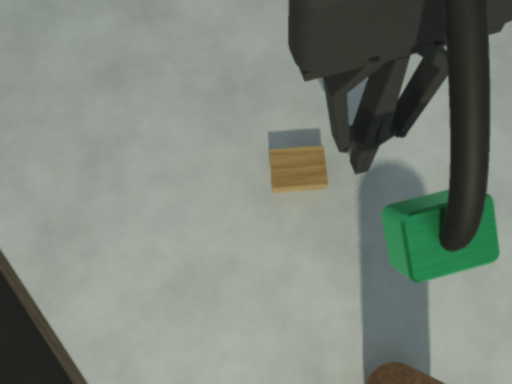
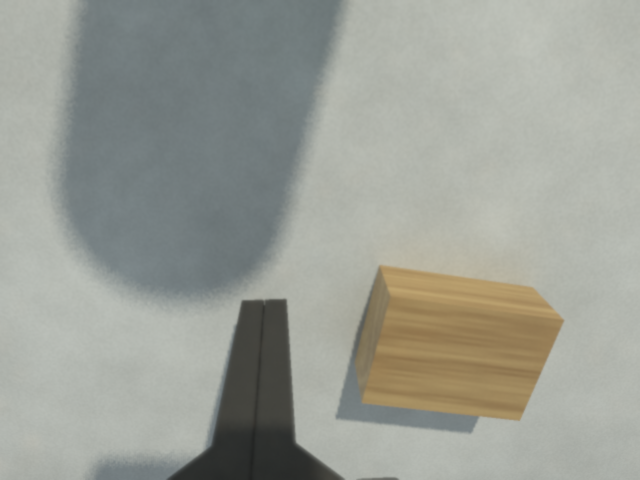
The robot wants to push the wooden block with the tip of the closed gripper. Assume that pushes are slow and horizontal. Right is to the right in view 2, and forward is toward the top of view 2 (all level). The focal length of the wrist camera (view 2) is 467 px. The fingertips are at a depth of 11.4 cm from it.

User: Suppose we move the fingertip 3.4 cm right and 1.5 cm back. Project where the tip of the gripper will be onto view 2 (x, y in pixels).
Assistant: (402, 365)

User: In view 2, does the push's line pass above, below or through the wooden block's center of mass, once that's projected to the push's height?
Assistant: Below it

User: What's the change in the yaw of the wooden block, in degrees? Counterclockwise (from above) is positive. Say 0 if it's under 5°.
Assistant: 18
